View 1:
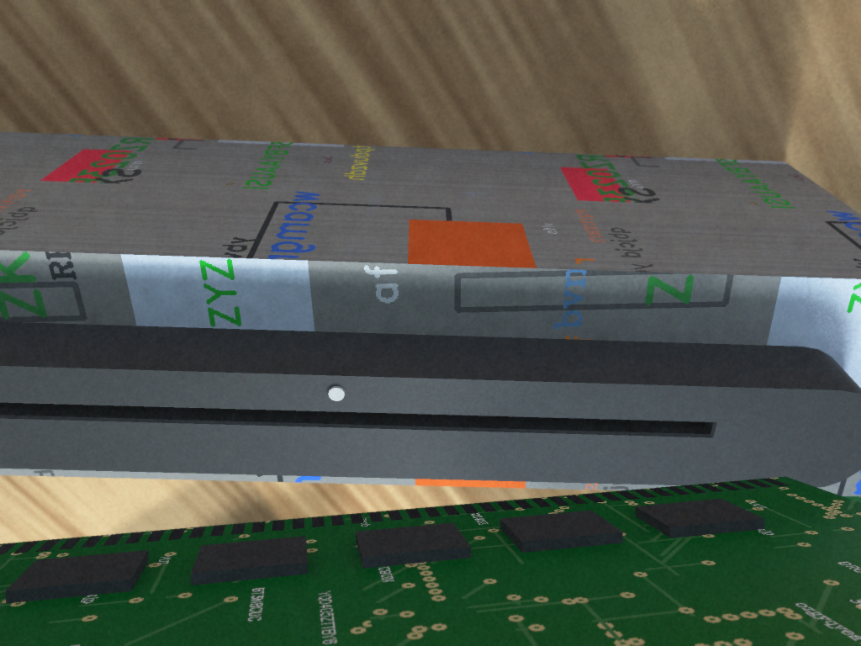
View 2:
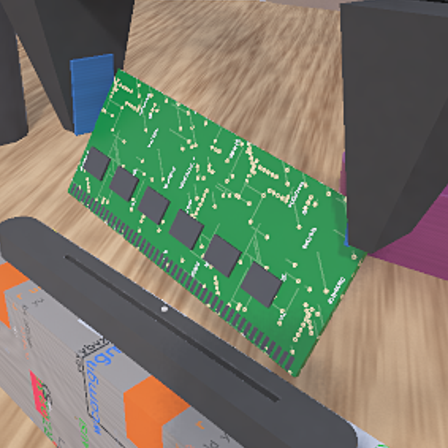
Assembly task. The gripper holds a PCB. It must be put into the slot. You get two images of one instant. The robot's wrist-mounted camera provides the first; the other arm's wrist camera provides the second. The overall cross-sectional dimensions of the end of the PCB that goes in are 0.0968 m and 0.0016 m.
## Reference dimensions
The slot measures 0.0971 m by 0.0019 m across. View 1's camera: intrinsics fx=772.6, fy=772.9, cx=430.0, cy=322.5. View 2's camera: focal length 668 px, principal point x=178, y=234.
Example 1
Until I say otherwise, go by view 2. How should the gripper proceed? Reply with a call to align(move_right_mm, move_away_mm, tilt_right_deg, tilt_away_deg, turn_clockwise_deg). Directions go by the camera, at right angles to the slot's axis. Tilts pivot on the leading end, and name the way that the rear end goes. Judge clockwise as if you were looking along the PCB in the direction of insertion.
align(-3.6, 4.8, -26, -10, 2)
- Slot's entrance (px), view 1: x=337, y=419
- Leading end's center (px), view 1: x=377, y=518
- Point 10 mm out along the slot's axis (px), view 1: x=329, y=469
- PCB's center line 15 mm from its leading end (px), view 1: x=395, y=564
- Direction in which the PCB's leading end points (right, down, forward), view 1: [-0.17, -0.03, 0.98]
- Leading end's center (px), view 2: x=164, y=270
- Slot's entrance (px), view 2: x=153, y=315
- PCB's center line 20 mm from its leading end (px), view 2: x=195, y=206
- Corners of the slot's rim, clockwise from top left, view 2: x=66, y=258, x=71, y=256, x=273, y=393, x=268, y=396
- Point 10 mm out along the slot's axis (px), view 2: x=152, y=286
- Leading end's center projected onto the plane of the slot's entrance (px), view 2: x=166, y=323
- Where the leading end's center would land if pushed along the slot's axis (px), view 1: x=384, y=420
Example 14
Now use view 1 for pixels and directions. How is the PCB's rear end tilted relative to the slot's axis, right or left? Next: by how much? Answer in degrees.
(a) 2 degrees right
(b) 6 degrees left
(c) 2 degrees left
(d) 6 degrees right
d
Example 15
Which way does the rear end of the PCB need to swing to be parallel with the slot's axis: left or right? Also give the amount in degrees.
6 degrees left
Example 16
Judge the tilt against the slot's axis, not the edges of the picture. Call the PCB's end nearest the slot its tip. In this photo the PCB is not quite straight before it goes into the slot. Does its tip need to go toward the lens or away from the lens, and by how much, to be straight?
Toward the lens, 28°
